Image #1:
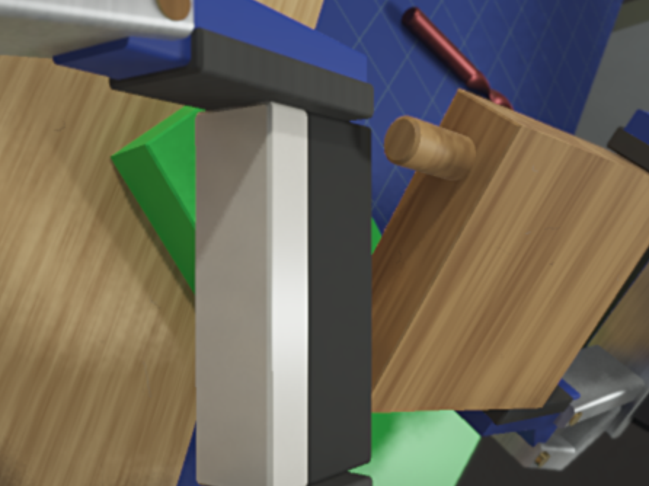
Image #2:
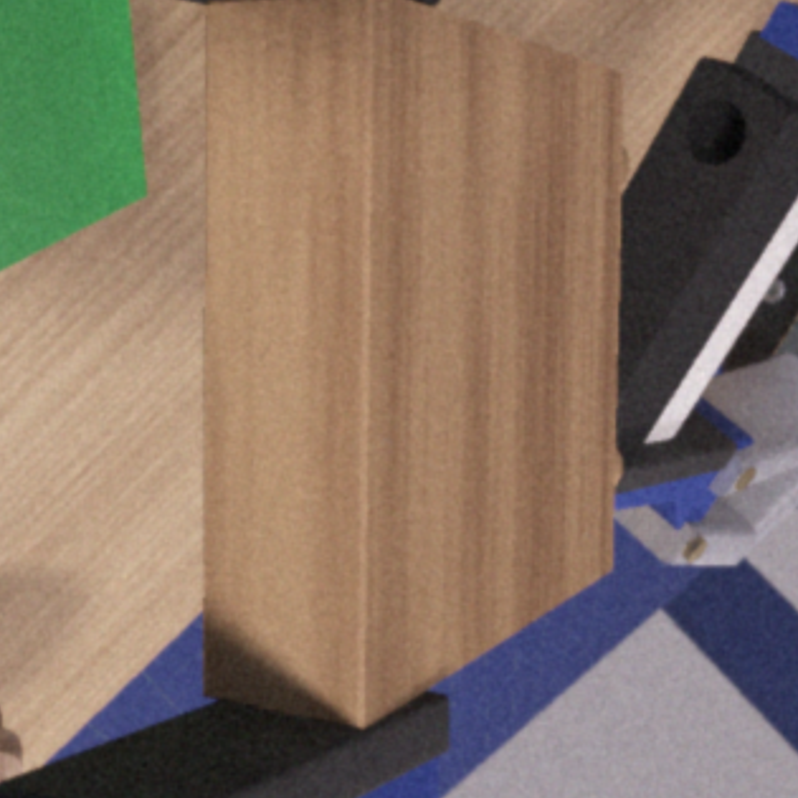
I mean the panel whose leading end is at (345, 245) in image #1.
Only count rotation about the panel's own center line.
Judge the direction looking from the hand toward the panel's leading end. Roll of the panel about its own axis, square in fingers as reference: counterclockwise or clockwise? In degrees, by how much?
2° clockwise
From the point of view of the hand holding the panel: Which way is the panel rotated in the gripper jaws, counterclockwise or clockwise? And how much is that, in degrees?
2° clockwise
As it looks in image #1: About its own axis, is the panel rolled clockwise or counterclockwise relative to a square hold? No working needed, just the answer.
counterclockwise
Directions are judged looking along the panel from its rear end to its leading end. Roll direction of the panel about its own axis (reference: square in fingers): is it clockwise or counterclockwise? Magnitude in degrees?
2° clockwise
